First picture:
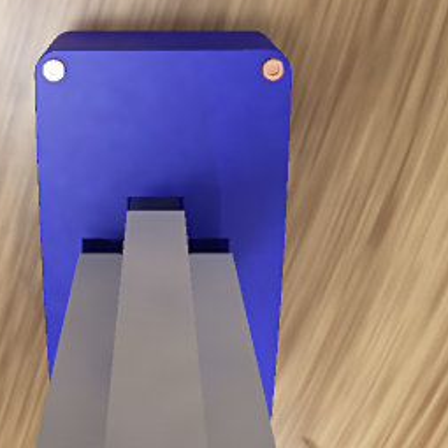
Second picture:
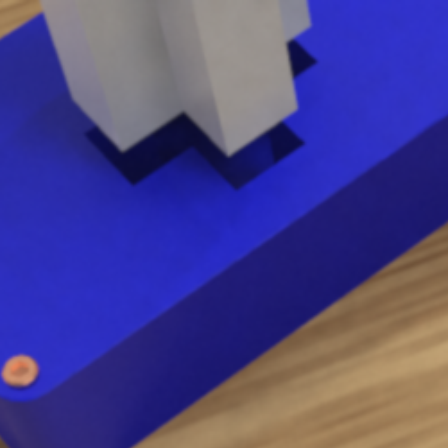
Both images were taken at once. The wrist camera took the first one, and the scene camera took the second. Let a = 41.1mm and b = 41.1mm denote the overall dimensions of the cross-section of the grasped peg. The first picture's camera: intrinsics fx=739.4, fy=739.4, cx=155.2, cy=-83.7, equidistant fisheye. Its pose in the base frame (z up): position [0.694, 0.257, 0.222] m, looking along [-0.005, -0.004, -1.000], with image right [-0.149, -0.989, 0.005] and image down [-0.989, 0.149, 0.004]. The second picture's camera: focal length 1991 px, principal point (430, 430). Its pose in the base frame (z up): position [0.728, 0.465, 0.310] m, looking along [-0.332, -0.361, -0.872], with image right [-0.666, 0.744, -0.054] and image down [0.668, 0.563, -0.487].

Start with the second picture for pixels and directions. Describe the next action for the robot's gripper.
It's lined up and straight, so guide it straight in.

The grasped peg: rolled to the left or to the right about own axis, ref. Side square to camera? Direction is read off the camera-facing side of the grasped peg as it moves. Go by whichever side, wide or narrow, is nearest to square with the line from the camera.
right
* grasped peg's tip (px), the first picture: (155, 276)
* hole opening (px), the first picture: (155, 262)
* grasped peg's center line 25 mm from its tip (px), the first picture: (155, 322)
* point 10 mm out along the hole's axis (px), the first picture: (155, 278)
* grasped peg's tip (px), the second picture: (193, 66)
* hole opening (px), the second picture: (201, 97)
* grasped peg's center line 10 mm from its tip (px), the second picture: (184, 29)
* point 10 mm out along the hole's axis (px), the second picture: (192, 61)
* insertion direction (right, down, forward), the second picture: [0.05, 0.49, 0.87]
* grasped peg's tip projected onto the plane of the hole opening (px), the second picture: (201, 97)
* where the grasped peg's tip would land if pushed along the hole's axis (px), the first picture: (155, 262)
